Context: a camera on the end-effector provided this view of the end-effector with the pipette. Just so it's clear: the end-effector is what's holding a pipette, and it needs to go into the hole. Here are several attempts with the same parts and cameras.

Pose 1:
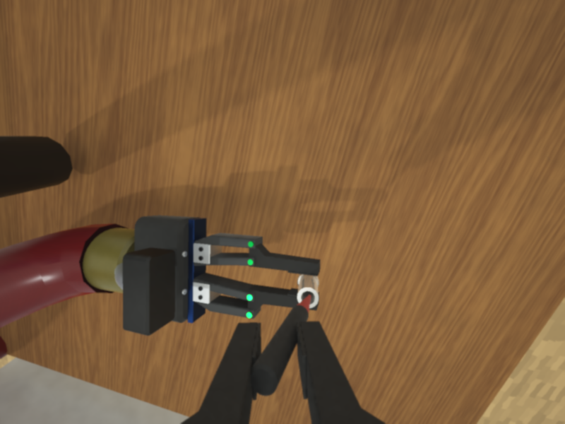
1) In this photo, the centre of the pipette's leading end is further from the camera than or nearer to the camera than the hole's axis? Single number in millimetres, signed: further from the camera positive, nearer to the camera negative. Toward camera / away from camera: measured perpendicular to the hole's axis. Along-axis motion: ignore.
-5
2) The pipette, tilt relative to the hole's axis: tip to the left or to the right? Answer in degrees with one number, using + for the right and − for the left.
10
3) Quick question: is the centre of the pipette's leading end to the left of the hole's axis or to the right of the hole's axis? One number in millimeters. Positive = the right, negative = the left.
1
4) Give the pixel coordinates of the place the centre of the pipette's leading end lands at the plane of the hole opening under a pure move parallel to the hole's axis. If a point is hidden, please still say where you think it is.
(309, 290)
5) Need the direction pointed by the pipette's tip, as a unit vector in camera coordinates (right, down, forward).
[0.30, 0.04, 0.95]

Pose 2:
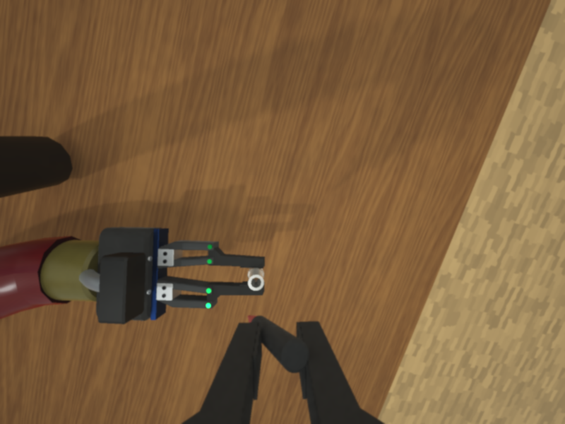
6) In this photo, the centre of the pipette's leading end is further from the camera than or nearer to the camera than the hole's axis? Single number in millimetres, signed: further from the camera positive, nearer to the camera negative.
3
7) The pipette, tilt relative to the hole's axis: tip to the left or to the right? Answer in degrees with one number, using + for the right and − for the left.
-11
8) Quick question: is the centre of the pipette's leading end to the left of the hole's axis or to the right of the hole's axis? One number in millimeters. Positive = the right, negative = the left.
-5
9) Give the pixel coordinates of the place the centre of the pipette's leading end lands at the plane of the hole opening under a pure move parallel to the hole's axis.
(250, 286)
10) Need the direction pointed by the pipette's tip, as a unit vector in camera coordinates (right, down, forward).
[-0.29, 0.27, 0.92]

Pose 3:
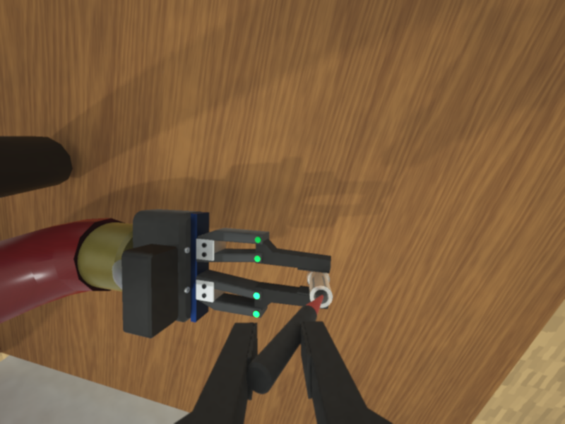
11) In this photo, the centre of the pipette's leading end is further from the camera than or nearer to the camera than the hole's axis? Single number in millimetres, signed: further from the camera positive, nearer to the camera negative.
-1
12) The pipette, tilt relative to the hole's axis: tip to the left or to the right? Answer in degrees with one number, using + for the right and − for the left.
17
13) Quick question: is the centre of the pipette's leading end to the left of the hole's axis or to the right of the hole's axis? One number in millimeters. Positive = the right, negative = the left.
1
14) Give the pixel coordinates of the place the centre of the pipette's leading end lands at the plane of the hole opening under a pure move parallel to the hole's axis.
(321, 294)
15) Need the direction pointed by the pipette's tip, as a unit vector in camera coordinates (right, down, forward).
[0.41, 0.03, 0.91]

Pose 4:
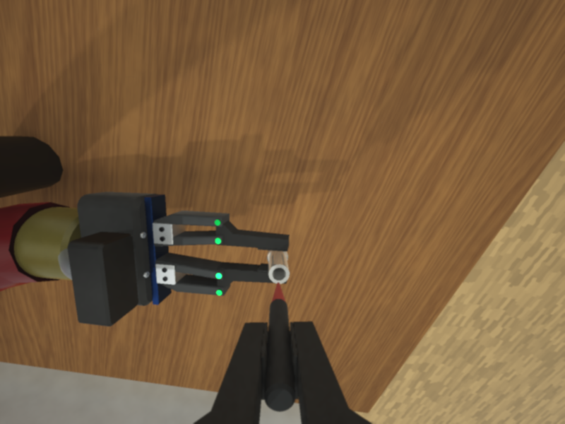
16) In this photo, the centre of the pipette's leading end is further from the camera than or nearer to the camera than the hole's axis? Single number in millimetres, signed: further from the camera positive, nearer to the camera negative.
1
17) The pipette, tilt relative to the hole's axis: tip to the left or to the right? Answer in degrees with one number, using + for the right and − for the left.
1
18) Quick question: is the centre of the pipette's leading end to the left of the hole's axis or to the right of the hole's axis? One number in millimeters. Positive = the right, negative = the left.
-1
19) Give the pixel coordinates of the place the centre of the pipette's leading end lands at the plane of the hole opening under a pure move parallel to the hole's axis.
(277, 276)
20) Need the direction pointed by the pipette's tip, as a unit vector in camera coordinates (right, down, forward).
[-0.01, -0.10, 0.99]
